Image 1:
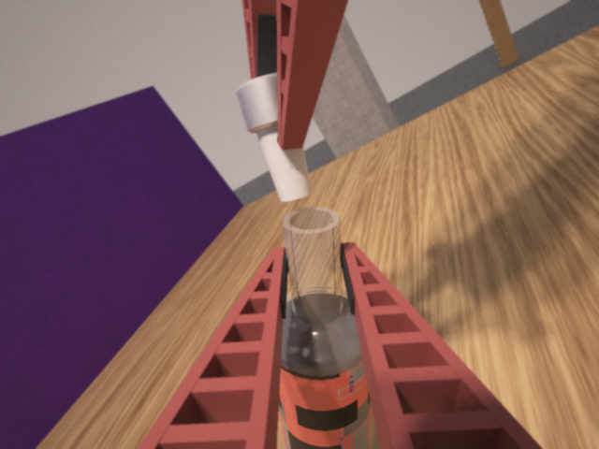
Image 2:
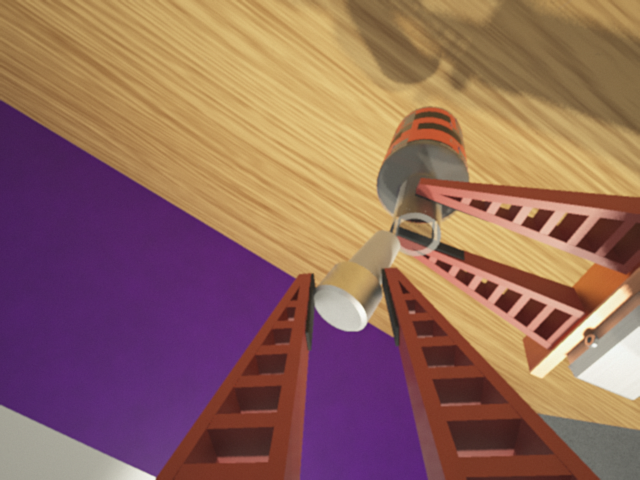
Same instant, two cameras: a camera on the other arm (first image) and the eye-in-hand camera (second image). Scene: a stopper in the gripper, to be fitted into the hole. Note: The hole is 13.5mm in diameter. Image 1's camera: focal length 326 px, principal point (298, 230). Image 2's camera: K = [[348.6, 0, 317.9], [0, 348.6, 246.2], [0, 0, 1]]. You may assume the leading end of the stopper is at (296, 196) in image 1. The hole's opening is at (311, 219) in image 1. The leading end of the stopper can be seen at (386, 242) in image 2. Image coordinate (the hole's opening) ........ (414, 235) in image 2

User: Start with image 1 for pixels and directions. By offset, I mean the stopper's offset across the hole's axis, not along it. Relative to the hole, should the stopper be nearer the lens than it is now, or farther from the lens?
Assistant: Nearer
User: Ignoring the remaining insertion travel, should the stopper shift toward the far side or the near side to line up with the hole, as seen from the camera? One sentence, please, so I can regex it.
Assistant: It should shift toward the near side.
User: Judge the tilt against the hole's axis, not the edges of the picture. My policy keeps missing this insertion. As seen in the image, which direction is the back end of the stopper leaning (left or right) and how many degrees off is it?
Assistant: Left, 10 degrees
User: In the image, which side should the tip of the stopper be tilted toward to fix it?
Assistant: Left
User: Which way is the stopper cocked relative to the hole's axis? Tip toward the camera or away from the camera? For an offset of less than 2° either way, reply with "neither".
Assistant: toward
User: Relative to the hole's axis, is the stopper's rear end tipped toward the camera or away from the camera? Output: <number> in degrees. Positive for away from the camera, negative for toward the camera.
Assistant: +13
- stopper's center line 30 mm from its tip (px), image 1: (270, 101)
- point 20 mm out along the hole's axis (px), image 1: (306, 155)
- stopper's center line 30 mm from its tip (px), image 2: (346, 297)
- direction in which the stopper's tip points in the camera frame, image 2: [0.53, -0.57, 0.63]
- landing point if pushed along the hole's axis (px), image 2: (387, 236)
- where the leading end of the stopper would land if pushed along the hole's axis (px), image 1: (297, 208)
